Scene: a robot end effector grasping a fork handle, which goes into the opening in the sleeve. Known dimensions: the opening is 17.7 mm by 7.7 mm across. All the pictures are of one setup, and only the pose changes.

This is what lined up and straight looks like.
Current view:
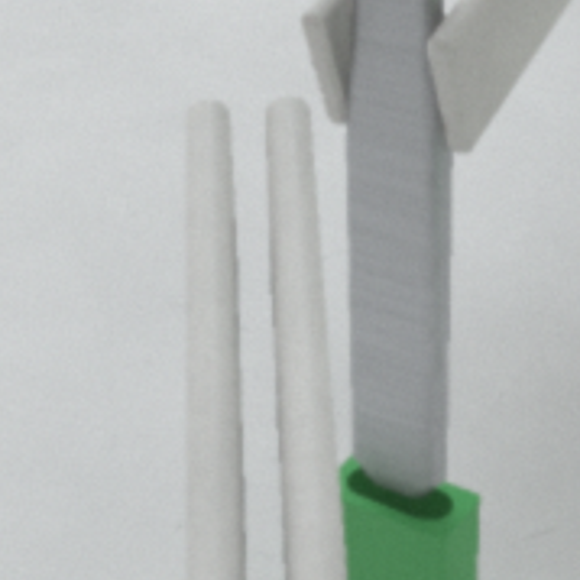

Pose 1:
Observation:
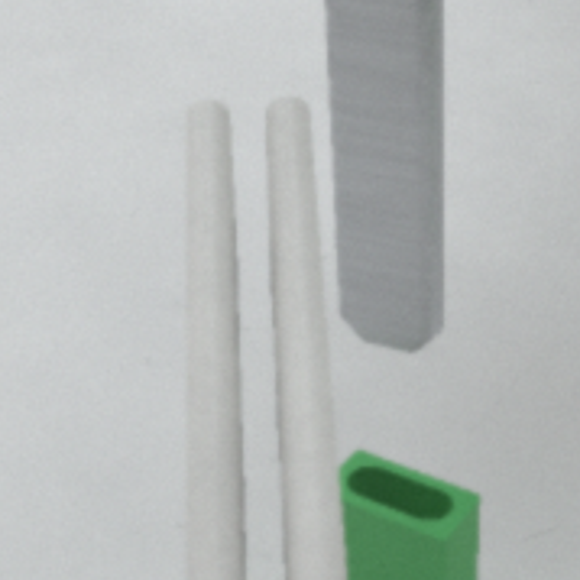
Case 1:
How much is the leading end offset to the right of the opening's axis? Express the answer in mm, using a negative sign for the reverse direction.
-1
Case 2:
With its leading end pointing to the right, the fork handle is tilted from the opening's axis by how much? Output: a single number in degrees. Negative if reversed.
1
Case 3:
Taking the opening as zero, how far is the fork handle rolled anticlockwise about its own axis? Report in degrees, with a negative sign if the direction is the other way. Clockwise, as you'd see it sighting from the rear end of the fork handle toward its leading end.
8
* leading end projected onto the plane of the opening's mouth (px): (391, 486)
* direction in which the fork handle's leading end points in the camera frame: [0.09, 0.83, 0.55]

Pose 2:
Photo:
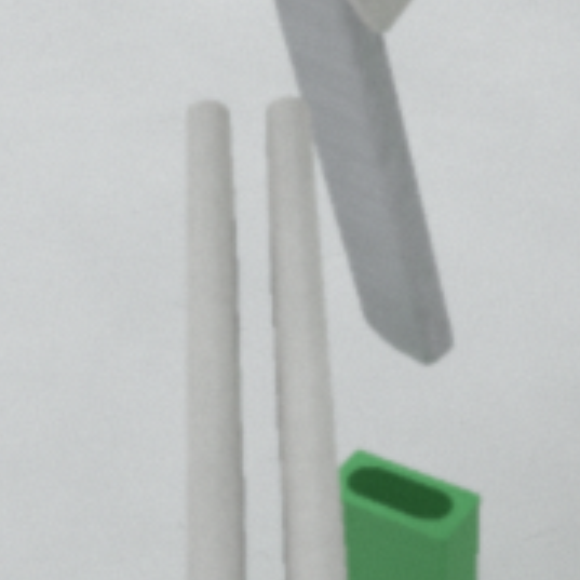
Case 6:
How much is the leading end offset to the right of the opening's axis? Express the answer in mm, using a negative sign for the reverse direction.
2
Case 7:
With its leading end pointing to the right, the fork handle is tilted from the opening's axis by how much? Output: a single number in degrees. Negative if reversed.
10
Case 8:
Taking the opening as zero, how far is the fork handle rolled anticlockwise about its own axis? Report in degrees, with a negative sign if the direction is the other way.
-15
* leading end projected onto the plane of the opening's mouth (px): (412, 497)
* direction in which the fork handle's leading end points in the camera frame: [0.27, 0.73, 0.63]

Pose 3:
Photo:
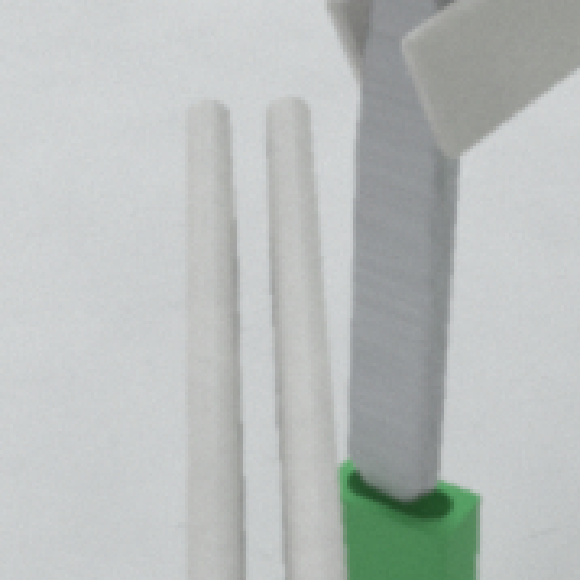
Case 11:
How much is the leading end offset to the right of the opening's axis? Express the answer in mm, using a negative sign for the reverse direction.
-1
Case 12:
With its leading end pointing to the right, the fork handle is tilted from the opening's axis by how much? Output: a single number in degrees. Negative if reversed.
-2
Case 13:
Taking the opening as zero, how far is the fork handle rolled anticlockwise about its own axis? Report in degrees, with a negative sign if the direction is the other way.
-5
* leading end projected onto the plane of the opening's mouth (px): (391, 499)
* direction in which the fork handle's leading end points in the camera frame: [0.02, 0.87, 0.48]
